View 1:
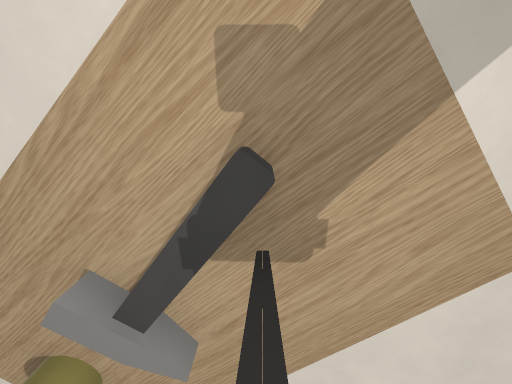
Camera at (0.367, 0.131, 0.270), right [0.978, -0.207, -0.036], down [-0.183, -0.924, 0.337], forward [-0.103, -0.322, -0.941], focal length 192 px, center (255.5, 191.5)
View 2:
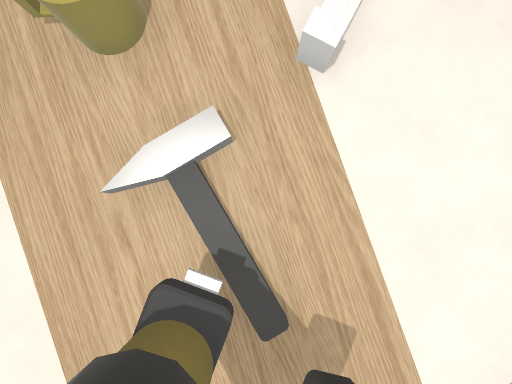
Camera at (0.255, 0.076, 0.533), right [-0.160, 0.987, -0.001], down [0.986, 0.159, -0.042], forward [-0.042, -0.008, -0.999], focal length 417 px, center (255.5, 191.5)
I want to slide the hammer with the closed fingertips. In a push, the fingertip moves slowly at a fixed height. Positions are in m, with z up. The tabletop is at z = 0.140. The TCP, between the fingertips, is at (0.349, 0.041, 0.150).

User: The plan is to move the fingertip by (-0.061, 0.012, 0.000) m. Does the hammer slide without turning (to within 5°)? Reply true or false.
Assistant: false

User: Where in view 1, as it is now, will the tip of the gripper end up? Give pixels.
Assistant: (181, 252)

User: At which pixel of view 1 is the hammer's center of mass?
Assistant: (126, 318)

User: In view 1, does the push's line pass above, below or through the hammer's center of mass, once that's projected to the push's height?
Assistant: Above it

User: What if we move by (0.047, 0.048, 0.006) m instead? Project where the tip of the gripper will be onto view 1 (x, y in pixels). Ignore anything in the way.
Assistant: (322, 184)
